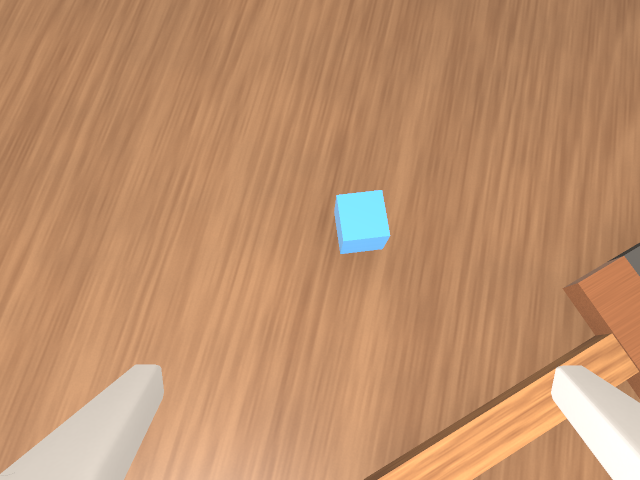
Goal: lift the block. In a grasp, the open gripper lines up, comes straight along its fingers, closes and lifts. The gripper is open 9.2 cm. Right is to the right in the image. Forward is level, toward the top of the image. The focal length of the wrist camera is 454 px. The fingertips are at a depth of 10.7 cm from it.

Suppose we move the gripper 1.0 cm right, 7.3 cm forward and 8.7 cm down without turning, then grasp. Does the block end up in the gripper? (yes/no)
yes
